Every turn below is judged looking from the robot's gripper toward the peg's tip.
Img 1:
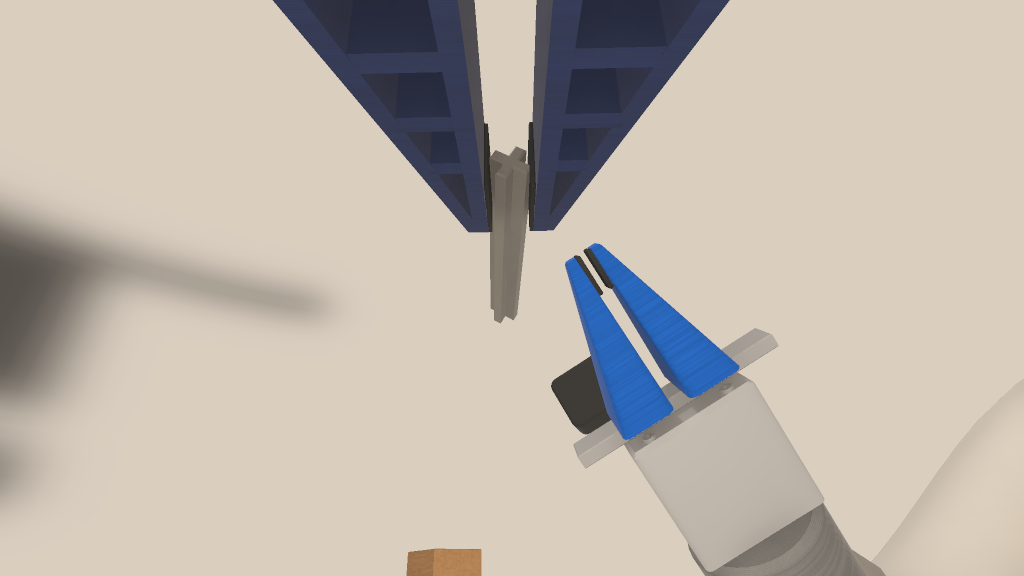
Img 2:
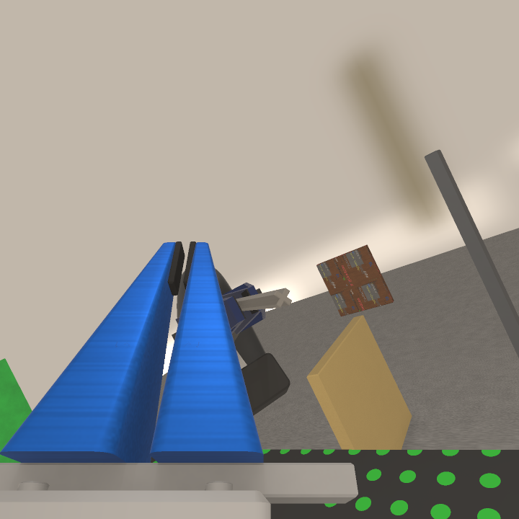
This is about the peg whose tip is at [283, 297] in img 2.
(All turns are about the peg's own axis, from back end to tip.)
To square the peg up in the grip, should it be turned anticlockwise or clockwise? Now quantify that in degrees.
Anticlockwise, 30°
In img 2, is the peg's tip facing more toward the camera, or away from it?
Toward
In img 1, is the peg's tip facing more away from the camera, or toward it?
Away
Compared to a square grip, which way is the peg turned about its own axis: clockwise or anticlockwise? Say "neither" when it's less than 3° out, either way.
Clockwise
